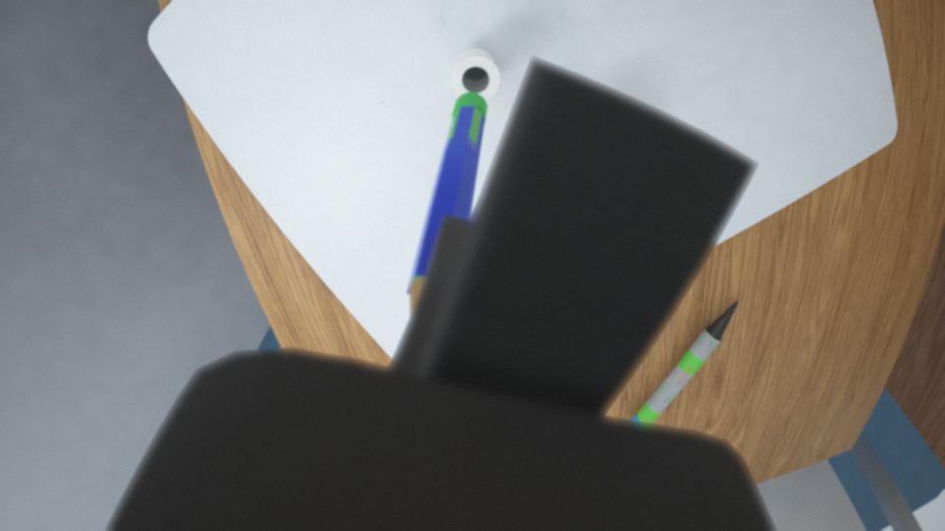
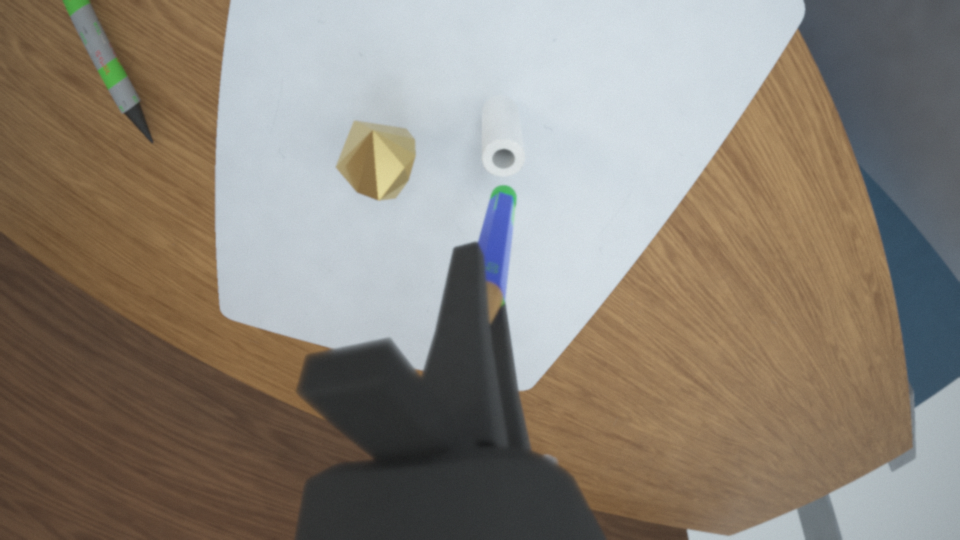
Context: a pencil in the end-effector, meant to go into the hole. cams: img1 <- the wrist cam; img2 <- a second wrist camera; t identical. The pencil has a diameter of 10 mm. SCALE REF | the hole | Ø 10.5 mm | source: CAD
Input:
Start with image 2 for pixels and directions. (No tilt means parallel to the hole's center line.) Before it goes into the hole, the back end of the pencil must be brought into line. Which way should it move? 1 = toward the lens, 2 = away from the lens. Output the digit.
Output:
2
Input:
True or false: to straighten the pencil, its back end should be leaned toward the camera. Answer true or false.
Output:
false
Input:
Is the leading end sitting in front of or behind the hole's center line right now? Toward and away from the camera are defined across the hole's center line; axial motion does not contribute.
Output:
in front
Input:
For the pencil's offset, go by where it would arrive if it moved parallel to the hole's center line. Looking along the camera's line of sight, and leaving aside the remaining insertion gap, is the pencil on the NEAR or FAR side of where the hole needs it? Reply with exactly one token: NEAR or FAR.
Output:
NEAR
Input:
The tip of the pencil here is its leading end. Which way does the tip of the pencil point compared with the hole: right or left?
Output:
Right
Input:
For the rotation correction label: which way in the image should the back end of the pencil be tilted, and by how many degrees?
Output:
Right, 4°
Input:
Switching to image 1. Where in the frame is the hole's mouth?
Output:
[475, 79]
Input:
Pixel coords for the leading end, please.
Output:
[471, 105]
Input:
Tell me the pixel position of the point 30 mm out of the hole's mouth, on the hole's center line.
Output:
[475, 90]
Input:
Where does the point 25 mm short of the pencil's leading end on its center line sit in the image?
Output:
[462, 147]
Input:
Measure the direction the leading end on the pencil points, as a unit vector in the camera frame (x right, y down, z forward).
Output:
[0.08, -0.71, 0.70]
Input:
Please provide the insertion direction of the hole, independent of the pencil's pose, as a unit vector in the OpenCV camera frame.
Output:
[-0.01, -0.49, 0.87]
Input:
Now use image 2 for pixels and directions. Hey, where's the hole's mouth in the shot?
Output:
[503, 158]
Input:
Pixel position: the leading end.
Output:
[503, 196]
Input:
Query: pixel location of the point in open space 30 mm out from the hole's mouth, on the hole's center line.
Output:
[506, 196]
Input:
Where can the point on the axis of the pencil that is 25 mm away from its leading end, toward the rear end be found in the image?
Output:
[499, 220]
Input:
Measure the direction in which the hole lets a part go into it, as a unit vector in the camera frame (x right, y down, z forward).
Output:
[-0.01, -0.68, 0.73]
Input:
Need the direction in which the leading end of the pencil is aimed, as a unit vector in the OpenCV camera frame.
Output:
[0.09, -0.45, 0.89]
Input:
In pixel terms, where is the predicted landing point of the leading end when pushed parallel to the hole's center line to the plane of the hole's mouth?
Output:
[501, 151]
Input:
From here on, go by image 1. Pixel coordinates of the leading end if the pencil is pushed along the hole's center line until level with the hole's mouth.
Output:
[471, 89]
